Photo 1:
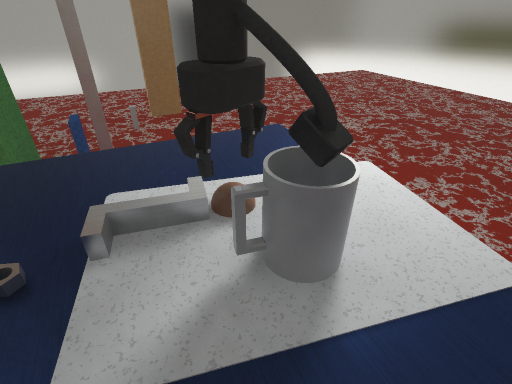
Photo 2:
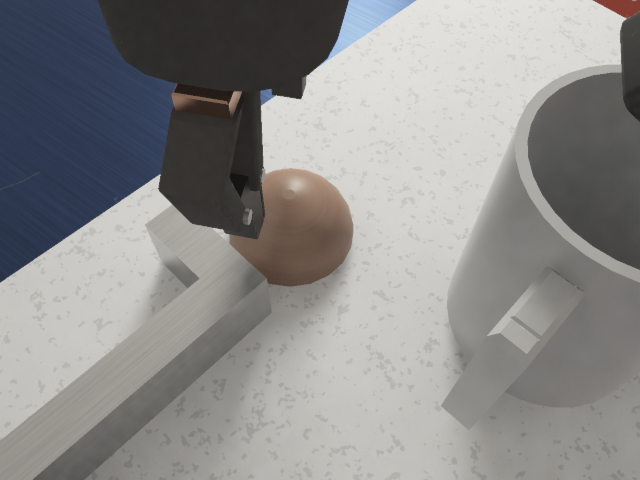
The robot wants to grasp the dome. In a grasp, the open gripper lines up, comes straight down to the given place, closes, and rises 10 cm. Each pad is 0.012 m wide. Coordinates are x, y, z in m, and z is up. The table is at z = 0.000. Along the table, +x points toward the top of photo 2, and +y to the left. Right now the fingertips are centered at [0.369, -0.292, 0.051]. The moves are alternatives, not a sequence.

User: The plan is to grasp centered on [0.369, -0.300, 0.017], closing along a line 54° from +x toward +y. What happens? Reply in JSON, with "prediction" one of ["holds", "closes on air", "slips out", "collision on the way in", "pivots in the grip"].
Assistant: {"prediction": "slips out"}

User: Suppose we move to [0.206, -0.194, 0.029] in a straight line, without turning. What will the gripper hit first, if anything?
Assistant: The mug

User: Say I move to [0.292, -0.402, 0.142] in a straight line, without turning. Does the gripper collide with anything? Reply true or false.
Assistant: false
